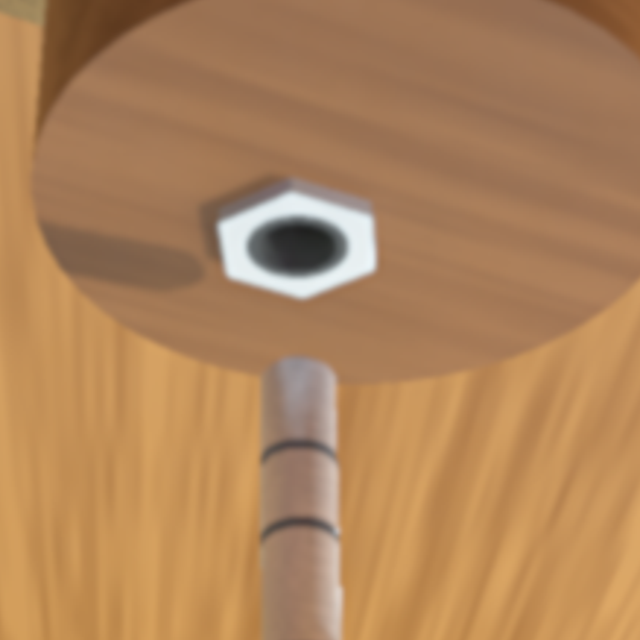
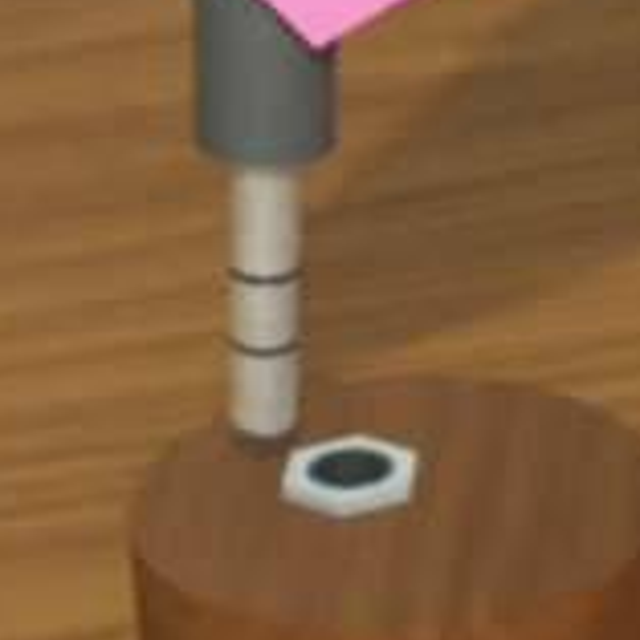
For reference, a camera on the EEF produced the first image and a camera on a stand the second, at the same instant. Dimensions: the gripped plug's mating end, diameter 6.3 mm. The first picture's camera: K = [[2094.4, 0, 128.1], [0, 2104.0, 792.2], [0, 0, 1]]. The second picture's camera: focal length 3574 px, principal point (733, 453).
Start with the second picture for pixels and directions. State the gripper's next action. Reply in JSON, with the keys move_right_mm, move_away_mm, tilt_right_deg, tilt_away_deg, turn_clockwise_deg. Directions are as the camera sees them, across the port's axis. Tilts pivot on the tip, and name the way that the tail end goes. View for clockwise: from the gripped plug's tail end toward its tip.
{"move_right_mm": 8.0, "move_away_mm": 2.4, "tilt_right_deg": -4, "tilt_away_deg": 1, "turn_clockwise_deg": 0}
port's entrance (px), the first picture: (297, 247)
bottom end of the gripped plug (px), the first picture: (296, 371)
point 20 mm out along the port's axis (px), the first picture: (292, 459)
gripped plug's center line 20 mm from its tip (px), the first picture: (300, 574)
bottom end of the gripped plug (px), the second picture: (263, 426)
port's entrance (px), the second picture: (350, 468)
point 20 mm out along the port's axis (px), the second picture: (338, 283)
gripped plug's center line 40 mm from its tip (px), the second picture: (265, 38)
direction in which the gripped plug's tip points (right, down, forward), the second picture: [-0.07, 0.88, 0.47]
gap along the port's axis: 6.5 mm
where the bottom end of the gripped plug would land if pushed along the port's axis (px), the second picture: (268, 485)
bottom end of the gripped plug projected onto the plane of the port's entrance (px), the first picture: (298, 306)
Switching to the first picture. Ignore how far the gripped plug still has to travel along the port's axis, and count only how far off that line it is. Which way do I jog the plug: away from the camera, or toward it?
toward
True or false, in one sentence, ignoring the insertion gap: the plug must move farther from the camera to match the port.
False, it must not move farther from the camera.
